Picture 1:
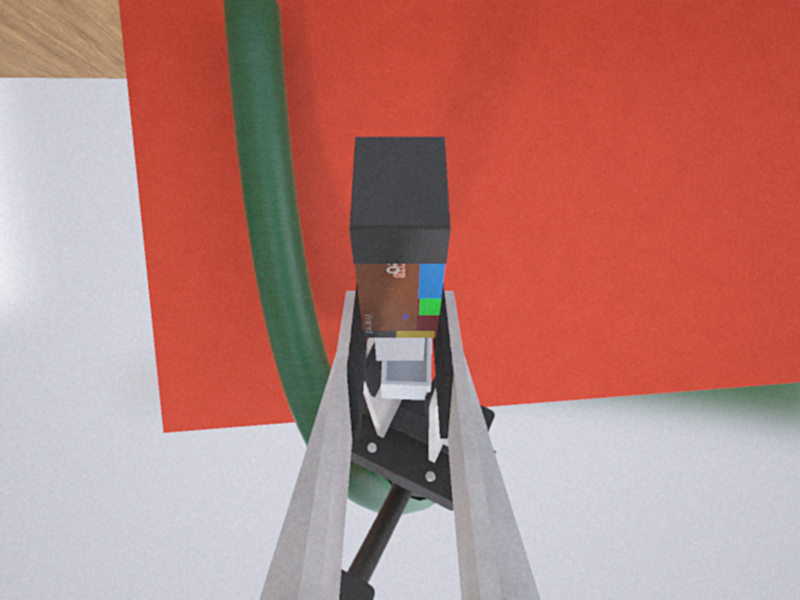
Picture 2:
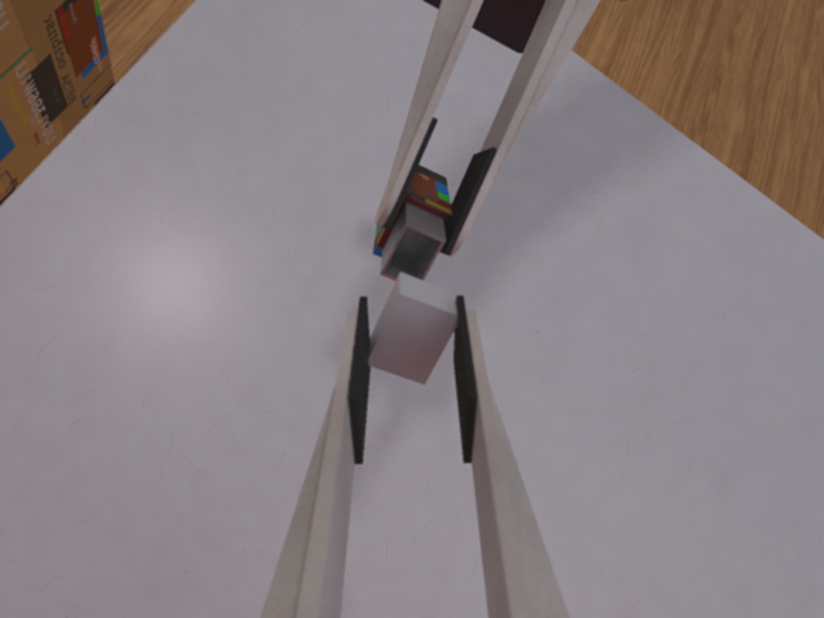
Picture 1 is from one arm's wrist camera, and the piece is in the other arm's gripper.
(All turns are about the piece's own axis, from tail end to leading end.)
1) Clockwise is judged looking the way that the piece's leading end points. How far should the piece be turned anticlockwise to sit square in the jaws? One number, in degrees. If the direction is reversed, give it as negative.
24
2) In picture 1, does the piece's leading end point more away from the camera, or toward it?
toward
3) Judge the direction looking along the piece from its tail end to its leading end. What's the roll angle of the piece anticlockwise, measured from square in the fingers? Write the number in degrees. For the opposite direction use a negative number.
-24
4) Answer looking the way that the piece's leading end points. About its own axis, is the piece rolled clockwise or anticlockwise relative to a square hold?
clockwise
